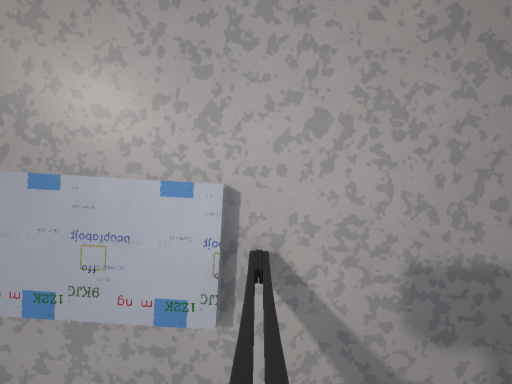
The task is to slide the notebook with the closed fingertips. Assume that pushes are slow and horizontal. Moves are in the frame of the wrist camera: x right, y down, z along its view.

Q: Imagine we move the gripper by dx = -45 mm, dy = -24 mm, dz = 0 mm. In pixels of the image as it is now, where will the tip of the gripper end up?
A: (187, 218)

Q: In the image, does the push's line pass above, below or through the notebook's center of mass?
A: Above it

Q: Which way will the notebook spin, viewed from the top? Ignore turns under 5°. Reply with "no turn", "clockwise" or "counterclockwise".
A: counterclockwise

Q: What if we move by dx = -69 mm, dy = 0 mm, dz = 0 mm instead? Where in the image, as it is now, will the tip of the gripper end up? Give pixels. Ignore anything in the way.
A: (150, 256)

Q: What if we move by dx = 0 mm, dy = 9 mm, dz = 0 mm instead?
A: (258, 271)
